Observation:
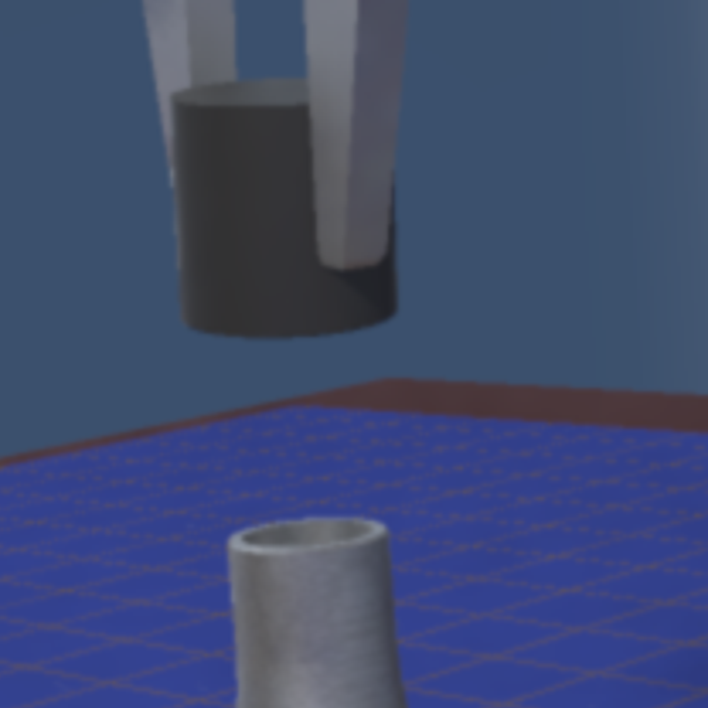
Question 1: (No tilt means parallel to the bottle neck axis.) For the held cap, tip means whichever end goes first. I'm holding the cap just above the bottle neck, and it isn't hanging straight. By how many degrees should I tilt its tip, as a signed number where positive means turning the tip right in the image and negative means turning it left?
2°
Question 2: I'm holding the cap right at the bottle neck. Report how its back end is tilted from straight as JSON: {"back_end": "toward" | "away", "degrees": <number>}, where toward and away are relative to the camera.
{"back_end": "toward", "degrees": 6}
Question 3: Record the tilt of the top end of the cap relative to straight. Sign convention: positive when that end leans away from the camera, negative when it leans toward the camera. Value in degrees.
-6°
